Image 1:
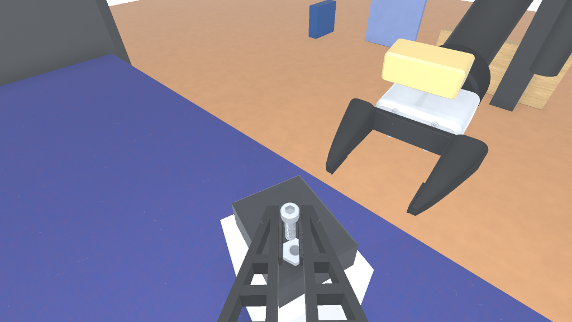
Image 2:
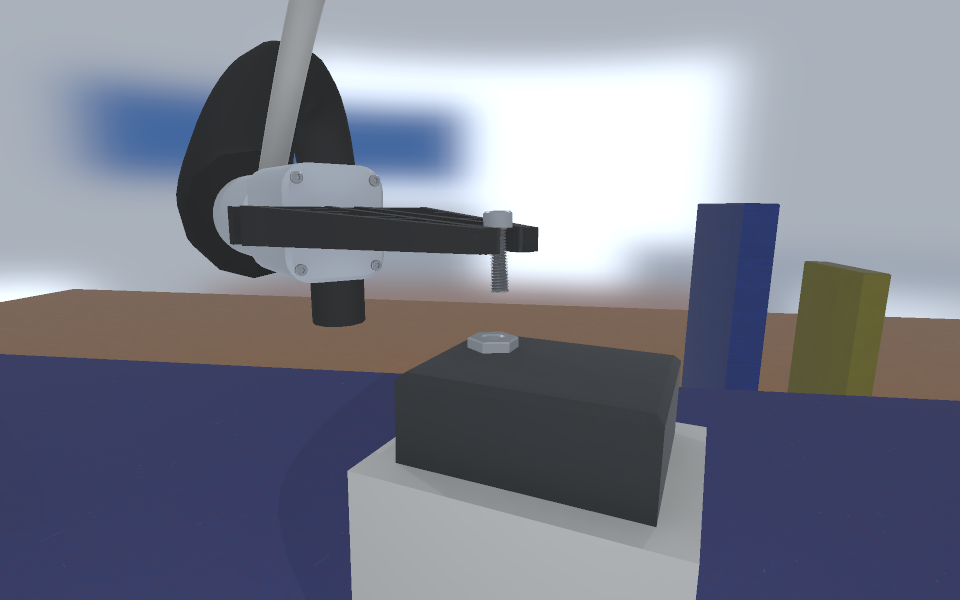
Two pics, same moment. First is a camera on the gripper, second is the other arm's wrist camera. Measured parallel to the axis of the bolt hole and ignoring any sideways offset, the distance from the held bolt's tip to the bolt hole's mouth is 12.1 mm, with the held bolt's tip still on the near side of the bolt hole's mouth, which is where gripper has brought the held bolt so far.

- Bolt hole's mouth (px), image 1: (295, 249)
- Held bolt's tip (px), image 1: (290, 235)
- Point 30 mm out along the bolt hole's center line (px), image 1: (295, 210)
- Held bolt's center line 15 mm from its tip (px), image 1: (290, 218)
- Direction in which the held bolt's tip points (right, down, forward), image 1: [0.02, 0.69, 0.72]
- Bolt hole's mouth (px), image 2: (493, 336)
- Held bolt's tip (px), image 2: (500, 291)
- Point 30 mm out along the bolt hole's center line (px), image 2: (495, 224)
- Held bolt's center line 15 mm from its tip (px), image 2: (498, 235)
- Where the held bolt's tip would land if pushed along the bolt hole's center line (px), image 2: (499, 335)
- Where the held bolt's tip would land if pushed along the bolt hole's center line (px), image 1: (290, 250)
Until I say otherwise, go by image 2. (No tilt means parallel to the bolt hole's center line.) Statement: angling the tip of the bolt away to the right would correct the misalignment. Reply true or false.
false
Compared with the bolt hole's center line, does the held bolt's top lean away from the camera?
Yes
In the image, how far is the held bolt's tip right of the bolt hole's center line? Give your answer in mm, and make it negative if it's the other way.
1.6
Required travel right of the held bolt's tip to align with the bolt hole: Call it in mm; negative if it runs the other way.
-1.6
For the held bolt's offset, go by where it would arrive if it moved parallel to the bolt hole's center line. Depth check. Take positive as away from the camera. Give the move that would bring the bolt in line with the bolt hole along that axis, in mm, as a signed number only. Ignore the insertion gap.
-1.6
